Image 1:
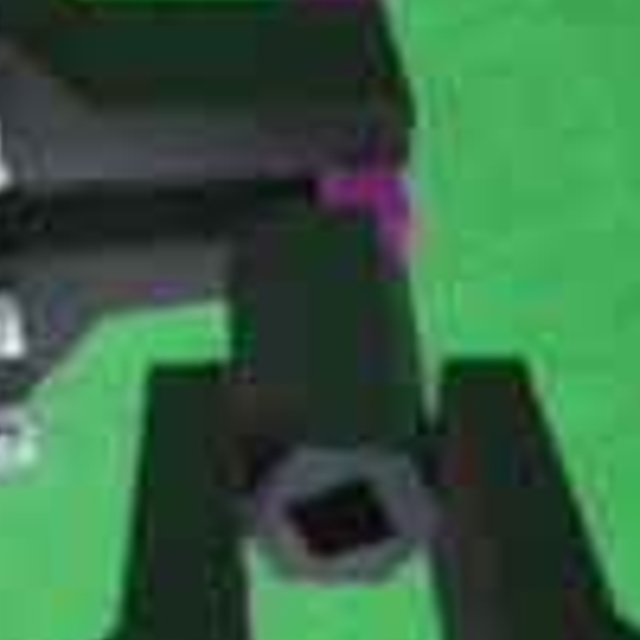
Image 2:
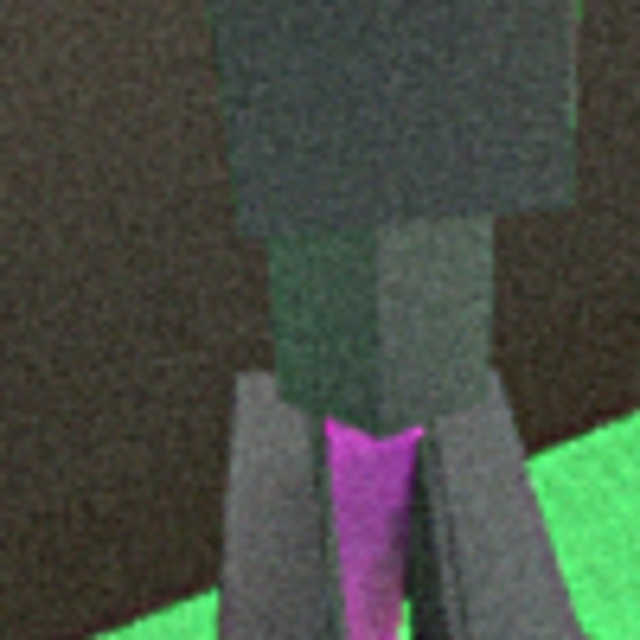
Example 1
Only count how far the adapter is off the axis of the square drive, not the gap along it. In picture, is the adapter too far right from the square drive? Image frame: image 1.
No
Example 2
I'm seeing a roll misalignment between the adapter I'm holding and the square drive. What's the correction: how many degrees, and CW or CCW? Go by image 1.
24.5° CW
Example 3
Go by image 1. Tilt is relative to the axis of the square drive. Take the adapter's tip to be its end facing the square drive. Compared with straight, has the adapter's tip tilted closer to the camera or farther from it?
Farther from the camera.
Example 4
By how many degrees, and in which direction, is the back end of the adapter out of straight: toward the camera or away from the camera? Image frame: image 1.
3.9°, toward the camera
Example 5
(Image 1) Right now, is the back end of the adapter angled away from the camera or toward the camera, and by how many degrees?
Toward the camera, 3.9 degrees
